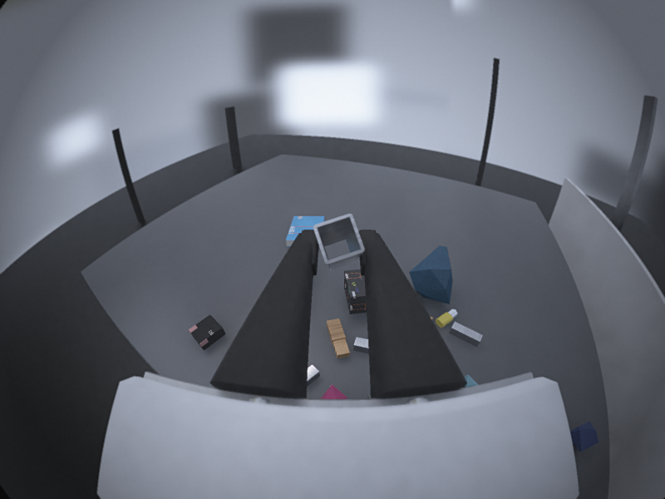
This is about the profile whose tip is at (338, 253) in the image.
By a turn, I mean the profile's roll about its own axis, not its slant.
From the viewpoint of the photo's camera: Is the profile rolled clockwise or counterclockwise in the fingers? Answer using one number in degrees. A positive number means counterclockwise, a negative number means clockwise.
19

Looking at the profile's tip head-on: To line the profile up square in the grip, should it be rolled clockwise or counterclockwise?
Counterclockwise
